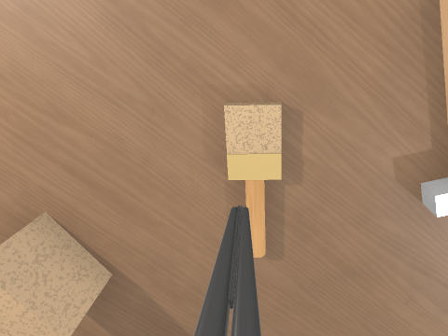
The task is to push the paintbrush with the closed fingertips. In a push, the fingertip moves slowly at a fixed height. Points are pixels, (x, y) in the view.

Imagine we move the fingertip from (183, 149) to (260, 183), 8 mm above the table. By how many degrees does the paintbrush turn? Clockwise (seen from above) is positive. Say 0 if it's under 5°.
-20
